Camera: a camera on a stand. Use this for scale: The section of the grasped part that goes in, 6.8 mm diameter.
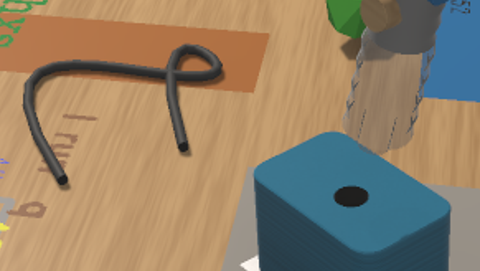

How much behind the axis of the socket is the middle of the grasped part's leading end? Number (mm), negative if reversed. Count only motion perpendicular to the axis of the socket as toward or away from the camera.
-2.5
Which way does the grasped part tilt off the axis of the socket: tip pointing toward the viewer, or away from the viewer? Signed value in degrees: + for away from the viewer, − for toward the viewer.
+4
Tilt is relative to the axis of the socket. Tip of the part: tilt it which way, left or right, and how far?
11° to the right
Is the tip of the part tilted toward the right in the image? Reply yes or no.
no
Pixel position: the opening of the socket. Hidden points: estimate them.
(351, 196)
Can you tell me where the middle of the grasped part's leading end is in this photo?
(372, 145)
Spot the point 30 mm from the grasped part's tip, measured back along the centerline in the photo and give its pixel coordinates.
(402, 29)
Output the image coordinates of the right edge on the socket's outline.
(369, 196)
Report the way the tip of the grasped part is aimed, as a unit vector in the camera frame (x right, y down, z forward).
[-0.08, 0.74, 0.66]
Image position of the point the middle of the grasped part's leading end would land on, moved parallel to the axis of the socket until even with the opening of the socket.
(372, 203)
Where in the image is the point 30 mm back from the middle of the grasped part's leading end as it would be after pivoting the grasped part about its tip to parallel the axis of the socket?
(372, 22)
